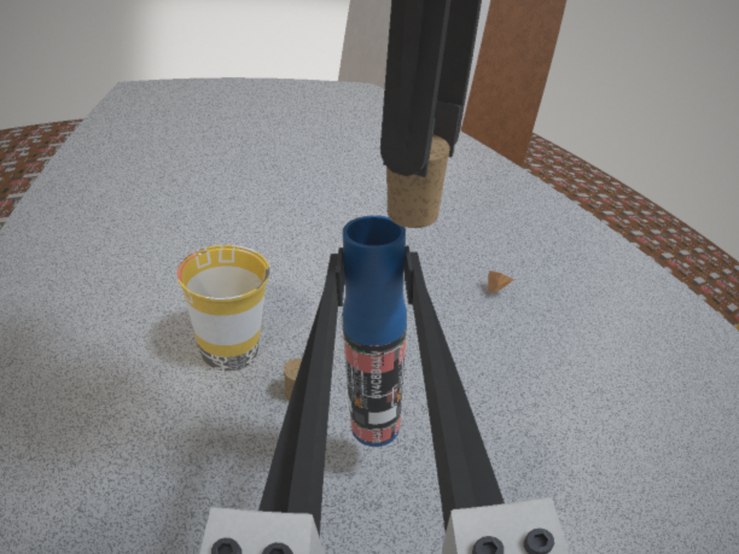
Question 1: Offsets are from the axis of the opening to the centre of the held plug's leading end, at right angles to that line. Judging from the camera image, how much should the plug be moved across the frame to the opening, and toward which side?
12.4 mm toward the left
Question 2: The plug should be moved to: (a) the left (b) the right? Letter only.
a
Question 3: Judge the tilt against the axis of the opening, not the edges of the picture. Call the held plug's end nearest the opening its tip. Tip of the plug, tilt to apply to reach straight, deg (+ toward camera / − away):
8°
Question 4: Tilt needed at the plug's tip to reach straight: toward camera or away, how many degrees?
Toward, 8°
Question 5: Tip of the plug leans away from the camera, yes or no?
Yes
